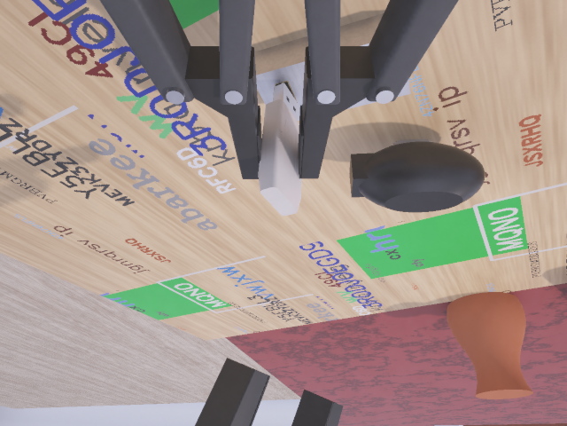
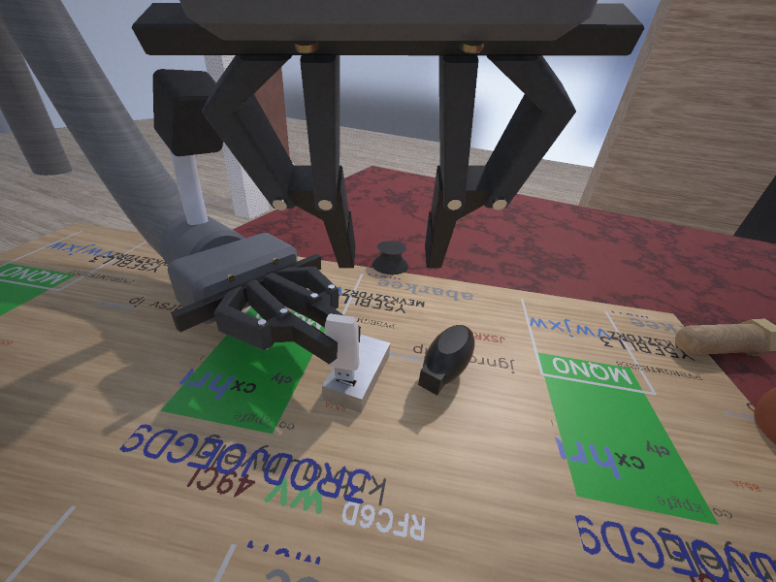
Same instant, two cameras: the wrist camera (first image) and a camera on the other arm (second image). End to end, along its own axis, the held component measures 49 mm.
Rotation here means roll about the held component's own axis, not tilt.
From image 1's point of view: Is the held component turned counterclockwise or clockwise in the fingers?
counterclockwise
